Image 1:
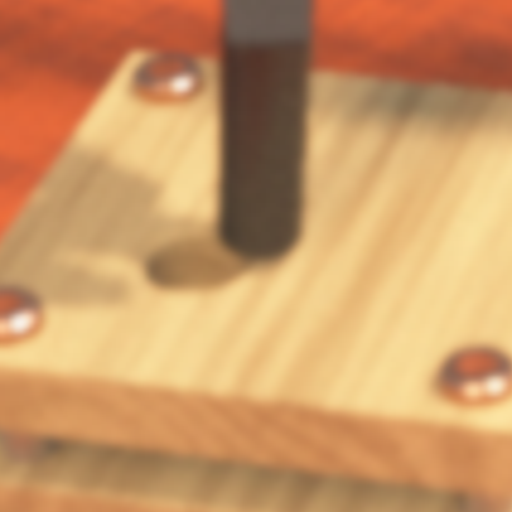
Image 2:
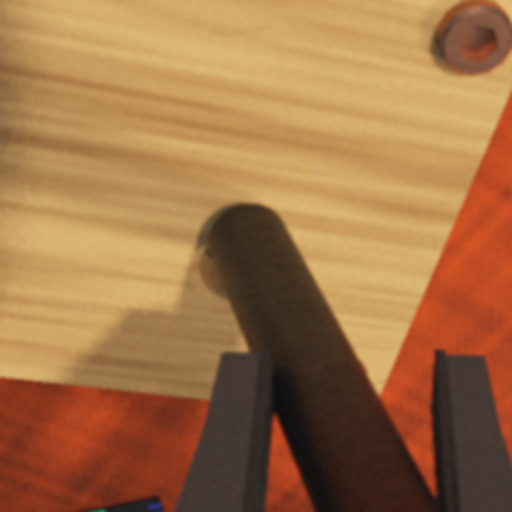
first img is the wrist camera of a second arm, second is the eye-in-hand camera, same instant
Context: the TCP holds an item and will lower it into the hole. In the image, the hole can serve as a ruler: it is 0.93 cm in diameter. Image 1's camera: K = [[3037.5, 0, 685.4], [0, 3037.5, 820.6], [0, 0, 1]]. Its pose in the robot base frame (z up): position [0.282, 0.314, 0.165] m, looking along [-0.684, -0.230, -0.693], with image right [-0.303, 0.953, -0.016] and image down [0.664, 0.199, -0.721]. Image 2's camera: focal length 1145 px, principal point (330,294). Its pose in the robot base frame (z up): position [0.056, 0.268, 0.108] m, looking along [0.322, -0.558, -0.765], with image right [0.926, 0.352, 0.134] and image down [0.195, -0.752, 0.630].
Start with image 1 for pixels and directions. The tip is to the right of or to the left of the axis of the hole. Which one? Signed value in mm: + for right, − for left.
6

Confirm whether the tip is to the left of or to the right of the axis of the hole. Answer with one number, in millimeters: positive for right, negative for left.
6

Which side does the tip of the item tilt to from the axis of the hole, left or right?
Left

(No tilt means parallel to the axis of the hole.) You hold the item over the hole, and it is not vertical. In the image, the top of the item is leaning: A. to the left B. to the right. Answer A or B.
B

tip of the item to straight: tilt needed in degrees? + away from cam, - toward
-9°

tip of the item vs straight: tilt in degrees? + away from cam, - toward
+9°

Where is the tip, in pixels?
(259,230)

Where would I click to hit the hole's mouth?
(195,256)

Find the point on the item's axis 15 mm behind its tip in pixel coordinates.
(264,90)

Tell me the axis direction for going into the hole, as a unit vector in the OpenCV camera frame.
[0.02, 0.72, 0.69]

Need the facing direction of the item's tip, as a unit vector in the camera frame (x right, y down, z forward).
[-0.14, 0.61, 0.78]

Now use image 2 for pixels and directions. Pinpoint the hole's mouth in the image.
(246,272)

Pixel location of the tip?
(247,239)

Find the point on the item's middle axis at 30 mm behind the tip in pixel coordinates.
(337,429)

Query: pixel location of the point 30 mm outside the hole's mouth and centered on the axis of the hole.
(277,507)

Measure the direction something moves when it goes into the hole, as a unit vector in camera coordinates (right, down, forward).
[-0.13, -0.63, 0.76]

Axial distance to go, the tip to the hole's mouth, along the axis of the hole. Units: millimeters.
2 mm

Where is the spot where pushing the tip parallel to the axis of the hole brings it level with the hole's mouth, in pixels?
(245,224)

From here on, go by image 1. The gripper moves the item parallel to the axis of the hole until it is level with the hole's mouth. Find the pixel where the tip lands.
(263,254)

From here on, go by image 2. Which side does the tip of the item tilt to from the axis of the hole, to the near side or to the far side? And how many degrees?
Far side, 8°

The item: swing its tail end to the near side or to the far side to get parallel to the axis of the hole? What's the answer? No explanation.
Far side

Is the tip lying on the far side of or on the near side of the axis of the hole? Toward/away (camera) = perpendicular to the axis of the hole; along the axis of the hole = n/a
Near side
